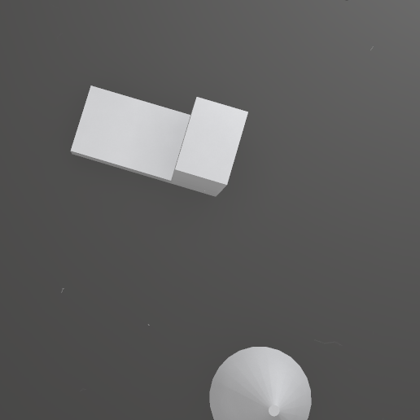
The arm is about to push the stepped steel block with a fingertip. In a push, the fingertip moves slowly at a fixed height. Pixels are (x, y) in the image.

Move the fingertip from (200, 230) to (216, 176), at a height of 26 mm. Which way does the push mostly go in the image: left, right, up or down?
up

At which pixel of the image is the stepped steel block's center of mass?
(182, 144)

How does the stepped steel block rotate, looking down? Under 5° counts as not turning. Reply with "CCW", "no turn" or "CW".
CCW
